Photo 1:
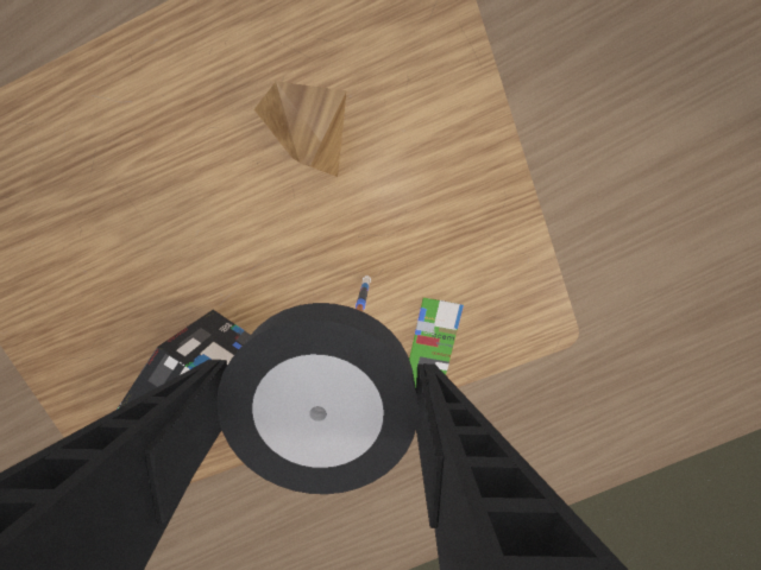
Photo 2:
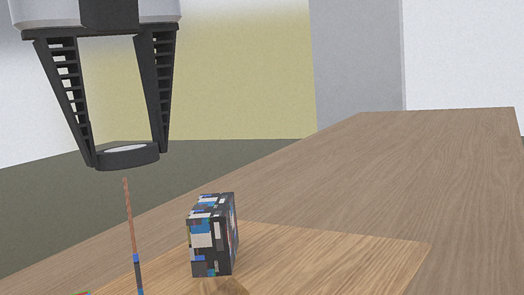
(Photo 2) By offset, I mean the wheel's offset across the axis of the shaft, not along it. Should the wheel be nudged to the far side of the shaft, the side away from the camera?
No
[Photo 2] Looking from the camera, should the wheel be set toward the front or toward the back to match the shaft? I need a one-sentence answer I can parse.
It should be set toward the front.
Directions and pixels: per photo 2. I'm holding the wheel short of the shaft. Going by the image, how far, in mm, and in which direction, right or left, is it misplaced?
4.3 mm, right
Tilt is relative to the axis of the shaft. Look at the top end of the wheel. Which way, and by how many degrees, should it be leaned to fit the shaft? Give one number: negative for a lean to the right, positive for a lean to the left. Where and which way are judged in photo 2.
-2°
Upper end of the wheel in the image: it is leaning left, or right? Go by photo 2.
left
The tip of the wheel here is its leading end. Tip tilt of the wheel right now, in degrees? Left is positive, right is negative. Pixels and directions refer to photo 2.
-2°
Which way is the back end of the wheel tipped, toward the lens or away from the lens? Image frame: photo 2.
Away from the lens
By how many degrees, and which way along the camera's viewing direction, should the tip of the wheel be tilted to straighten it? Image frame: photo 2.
2° away from the camera
